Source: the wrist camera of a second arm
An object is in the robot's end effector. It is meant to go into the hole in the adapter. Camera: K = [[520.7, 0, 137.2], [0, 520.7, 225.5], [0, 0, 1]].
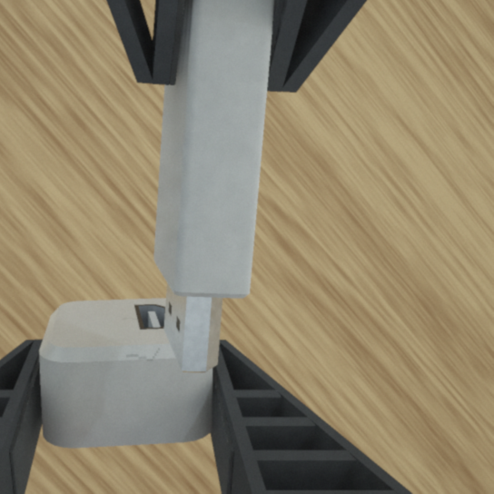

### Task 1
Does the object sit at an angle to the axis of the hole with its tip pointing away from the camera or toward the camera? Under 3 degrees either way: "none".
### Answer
none
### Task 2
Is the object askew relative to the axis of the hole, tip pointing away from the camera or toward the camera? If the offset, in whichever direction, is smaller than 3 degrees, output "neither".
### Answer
neither
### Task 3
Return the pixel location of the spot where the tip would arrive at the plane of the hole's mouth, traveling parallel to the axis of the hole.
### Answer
x=190, y=403
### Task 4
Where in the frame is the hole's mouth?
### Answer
x=154, y=315
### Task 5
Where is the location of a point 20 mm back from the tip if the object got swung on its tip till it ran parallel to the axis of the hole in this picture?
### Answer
x=189, y=187
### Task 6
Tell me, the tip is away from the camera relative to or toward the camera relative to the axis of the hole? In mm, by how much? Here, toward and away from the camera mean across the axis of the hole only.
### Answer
37.1 mm toward
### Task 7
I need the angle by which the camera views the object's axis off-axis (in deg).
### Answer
70
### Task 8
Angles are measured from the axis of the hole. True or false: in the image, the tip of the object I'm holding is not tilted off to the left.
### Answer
False
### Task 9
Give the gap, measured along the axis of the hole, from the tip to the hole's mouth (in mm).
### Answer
6.8
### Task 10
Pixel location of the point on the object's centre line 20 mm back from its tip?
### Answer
x=201, y=187
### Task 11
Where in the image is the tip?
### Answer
x=189, y=350
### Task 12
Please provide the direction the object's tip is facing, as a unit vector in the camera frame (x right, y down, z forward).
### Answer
[-0.06, 0.99, 0.12]
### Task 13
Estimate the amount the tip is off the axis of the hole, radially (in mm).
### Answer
37.5
